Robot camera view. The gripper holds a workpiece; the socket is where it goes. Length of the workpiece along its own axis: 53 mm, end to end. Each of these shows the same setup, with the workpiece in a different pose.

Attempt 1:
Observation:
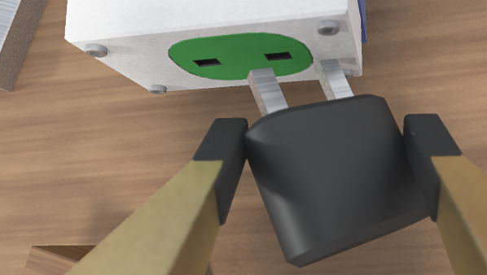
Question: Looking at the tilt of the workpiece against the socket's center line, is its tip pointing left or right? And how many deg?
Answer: 21° left
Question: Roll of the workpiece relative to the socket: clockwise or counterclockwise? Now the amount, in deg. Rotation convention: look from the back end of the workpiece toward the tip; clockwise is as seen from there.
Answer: 37° clockwise
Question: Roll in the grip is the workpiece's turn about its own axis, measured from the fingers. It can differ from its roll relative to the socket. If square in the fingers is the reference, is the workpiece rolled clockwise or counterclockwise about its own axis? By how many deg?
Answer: 27° clockwise
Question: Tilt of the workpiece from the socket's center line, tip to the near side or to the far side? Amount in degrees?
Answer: 7° to the far side
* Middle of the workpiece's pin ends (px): (293, 66)

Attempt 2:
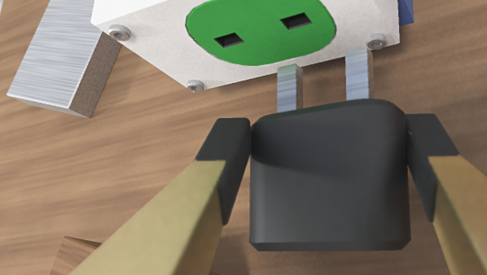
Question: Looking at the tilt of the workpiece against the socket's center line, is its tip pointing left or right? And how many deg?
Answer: 2° left
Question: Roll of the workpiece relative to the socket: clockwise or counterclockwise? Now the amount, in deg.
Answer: 4° counterclockwise
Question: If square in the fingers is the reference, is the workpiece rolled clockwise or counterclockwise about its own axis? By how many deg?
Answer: 27° counterclockwise
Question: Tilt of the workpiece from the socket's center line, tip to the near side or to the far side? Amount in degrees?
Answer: 9° to the near side
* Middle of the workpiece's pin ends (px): (323, 59)
